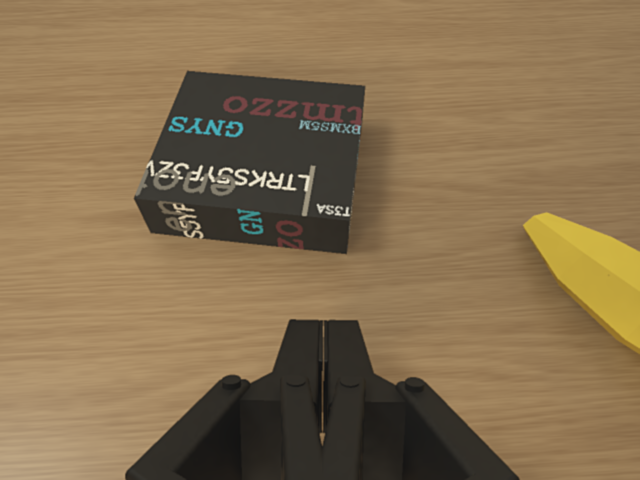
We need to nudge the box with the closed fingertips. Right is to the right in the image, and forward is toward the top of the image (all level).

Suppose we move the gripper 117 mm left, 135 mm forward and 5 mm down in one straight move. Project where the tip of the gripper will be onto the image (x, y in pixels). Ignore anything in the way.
(76, 86)

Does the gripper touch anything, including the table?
Yes.

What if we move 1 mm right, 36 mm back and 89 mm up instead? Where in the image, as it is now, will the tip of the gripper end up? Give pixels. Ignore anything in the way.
(331, 360)

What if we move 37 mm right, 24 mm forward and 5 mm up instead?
(430, 279)
